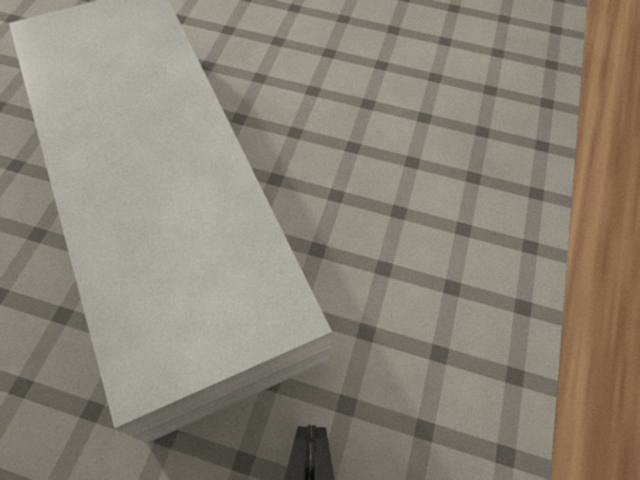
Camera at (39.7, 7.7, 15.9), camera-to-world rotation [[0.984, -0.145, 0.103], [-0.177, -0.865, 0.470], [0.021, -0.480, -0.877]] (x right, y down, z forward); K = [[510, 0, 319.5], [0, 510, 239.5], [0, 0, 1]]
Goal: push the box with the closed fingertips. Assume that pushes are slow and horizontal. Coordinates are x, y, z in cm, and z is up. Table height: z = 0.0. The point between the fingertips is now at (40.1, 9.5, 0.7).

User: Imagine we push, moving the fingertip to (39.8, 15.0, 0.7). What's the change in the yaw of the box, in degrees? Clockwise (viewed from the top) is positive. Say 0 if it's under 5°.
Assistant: -10

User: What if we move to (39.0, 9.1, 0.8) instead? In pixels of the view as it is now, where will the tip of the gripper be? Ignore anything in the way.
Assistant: (271, 468)

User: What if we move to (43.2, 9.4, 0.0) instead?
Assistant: (416, 433)

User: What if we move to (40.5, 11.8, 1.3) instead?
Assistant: (309, 356)

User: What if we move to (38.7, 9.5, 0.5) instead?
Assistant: (261, 456)
